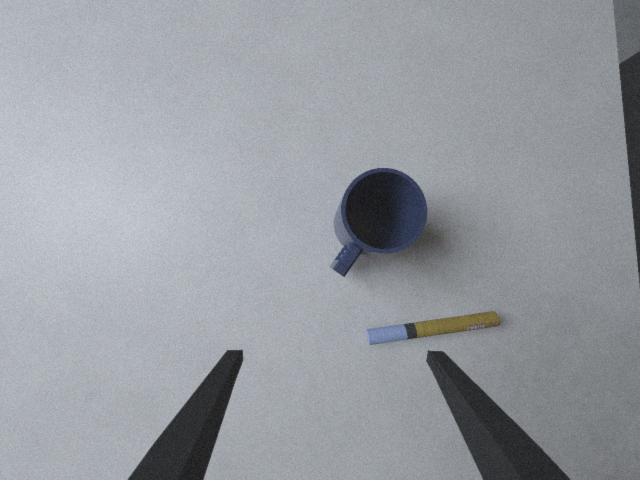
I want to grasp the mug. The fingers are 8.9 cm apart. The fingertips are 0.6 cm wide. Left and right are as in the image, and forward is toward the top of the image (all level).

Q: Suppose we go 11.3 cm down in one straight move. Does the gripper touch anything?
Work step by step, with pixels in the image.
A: Path of the gripper's tip: (335, 355) to (326, 309)
Height above the table: 16.5 cm to 5.2 cm
Nothing is in the way.
Answer: No
